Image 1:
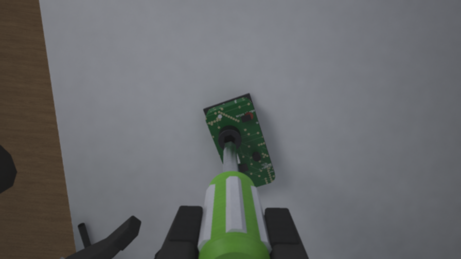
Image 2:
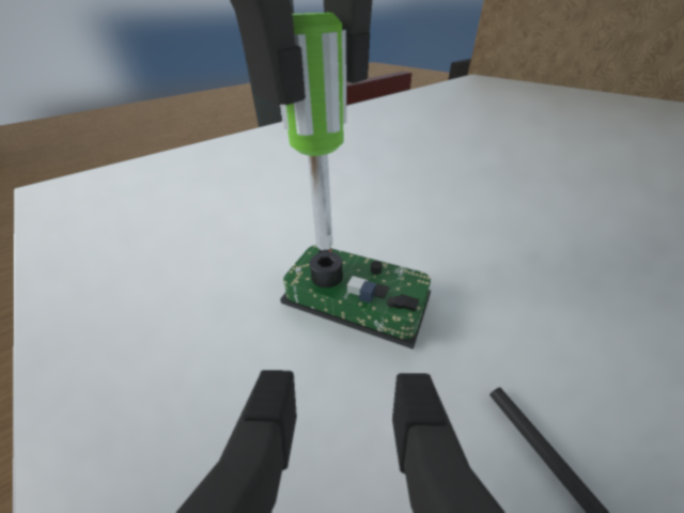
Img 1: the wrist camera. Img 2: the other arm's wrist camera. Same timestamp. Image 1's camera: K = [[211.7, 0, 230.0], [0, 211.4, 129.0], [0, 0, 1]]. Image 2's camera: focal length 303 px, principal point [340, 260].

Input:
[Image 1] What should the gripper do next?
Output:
It's lined up and straight, so slide it straight in.
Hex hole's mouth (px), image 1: [229, 141]
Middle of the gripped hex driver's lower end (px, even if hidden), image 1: [229, 146]
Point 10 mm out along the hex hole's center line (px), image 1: [229, 145]
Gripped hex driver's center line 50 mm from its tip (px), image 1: [231, 182]
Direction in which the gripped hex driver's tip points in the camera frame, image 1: [-0.02, -0.32, 0.95]
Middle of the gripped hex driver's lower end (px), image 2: [324, 245]
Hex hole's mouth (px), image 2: [325, 261]
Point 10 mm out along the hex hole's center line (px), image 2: [324, 248]
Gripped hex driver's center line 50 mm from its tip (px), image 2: [318, 160]
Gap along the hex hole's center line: 11.8 mm
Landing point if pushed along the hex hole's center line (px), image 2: [325, 261]
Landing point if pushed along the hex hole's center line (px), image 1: [229, 141]
